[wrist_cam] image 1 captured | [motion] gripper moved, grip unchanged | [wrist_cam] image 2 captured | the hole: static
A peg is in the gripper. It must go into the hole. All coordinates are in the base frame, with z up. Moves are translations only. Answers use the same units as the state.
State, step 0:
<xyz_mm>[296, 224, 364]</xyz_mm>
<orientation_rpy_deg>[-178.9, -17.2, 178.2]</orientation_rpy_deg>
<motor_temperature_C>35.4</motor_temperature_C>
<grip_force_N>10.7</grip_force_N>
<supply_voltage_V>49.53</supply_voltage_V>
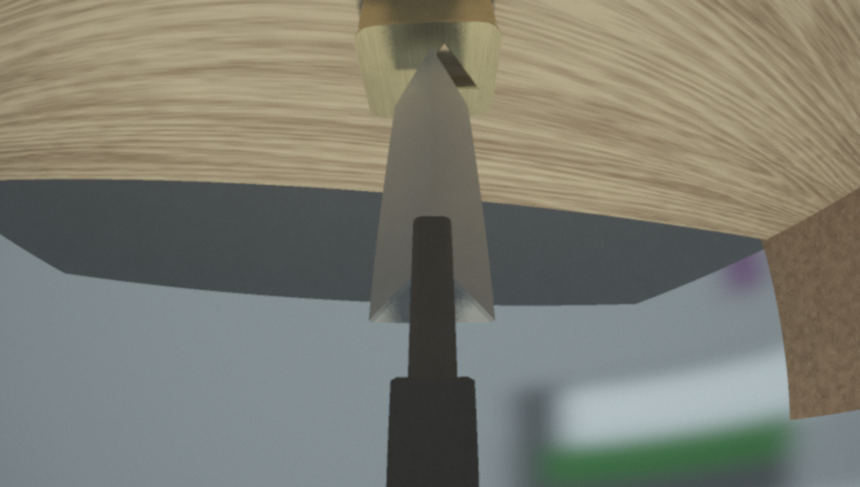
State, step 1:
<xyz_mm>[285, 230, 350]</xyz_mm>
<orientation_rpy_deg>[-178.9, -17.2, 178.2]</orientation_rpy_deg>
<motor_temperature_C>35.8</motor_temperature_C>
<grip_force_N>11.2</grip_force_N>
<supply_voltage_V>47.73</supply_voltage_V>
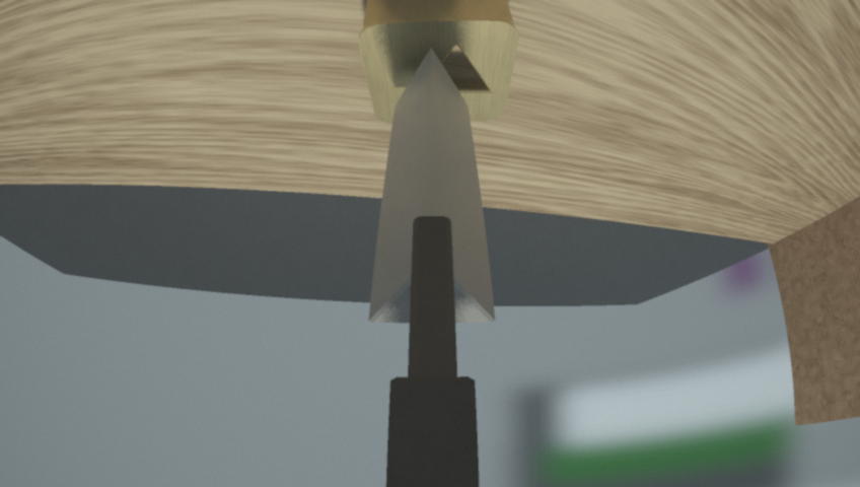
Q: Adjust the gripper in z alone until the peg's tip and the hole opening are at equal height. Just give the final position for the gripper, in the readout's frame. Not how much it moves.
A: [285, 230, 340]
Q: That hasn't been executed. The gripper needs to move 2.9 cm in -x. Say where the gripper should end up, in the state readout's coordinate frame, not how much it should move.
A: [256, 230, 350]
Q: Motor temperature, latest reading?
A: 35.8 C
